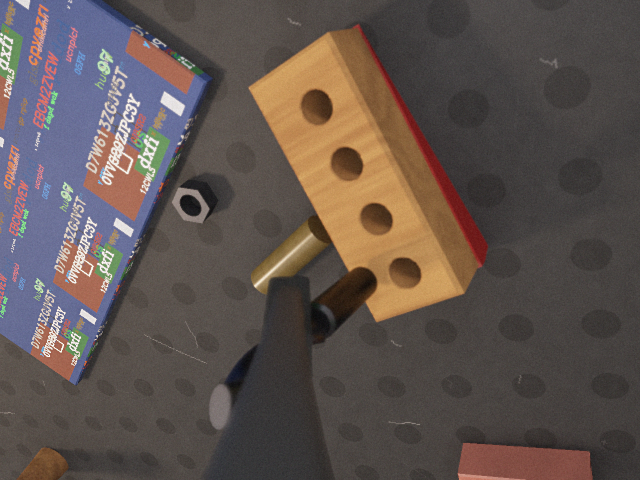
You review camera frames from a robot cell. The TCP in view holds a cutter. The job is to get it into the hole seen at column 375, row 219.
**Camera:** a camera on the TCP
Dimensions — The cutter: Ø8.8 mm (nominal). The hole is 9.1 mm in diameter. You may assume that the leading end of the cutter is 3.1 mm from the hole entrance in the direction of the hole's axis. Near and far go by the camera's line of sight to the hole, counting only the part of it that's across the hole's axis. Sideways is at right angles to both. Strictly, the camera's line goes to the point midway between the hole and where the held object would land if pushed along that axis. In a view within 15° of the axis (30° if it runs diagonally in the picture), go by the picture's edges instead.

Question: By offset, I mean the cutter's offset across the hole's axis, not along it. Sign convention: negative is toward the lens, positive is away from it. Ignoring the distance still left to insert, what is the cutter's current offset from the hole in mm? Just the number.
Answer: 14.7
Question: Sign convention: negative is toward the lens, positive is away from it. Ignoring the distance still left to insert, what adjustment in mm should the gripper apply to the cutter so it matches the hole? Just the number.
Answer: -14.7
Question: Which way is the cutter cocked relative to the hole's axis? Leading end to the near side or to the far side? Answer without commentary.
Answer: Far side
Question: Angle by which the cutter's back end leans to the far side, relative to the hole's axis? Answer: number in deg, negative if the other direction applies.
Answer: -7
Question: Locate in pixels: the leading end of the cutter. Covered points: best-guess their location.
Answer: [363, 281]
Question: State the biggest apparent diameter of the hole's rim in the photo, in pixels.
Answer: 35
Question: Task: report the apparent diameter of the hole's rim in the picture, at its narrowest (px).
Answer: 30
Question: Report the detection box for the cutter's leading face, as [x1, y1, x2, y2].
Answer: [351, 268, 375, 293]
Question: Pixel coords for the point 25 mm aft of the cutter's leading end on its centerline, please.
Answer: [328, 312]
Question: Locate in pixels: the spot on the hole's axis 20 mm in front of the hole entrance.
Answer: [346, 247]
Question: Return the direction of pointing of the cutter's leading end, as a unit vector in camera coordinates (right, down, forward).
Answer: [0.40, -0.23, 0.89]
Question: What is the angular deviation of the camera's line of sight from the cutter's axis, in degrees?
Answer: 26
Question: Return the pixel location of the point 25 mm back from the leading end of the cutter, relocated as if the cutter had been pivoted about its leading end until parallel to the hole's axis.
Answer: [325, 324]
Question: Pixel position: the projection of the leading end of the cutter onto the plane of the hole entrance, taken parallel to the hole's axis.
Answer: [367, 276]
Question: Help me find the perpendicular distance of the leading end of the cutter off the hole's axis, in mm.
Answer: 17.2
